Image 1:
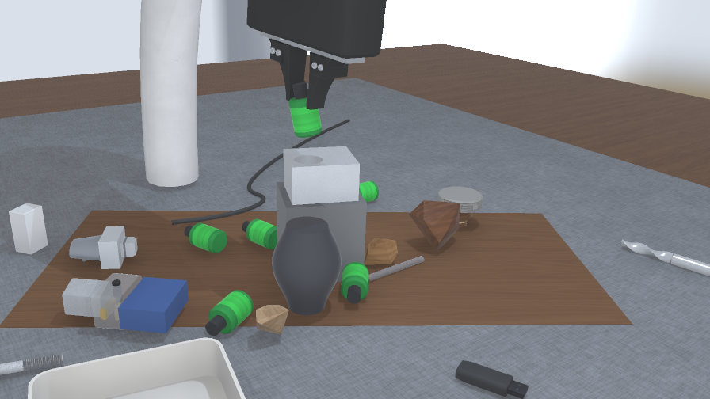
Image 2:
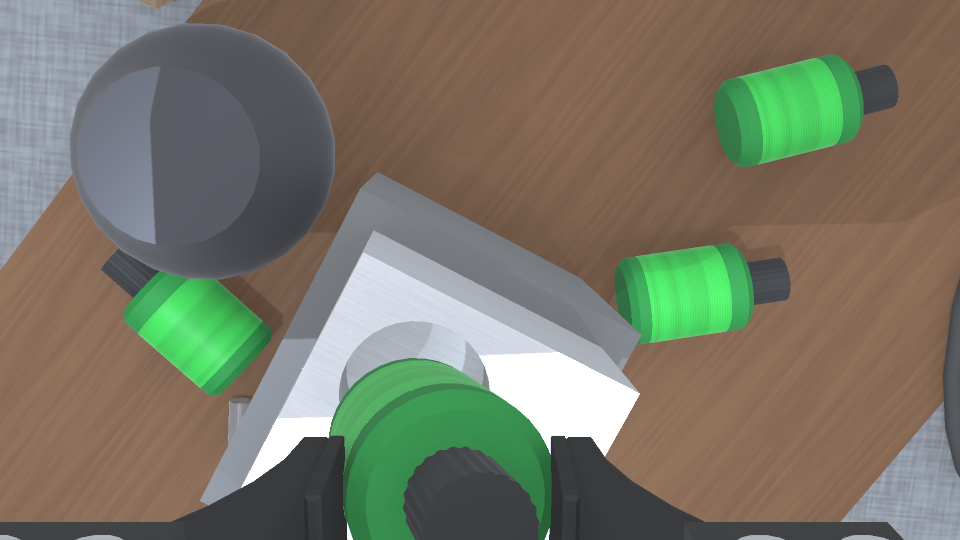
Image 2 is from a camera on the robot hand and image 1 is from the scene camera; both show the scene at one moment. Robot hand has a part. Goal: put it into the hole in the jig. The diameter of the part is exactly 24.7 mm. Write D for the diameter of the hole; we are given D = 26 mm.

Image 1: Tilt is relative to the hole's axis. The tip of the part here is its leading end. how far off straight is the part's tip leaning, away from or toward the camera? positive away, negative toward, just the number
-3.4°

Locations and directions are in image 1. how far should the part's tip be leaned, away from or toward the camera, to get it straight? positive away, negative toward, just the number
+3.4°

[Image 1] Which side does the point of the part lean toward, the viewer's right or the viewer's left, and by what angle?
The viewer's right, 10.8°
